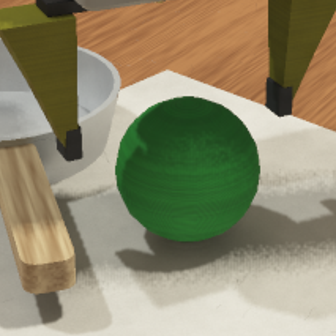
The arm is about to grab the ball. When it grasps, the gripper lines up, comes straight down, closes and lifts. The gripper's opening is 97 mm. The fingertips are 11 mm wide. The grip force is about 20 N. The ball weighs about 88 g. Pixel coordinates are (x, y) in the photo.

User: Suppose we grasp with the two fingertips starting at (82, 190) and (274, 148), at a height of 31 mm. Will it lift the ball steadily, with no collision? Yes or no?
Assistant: Yes
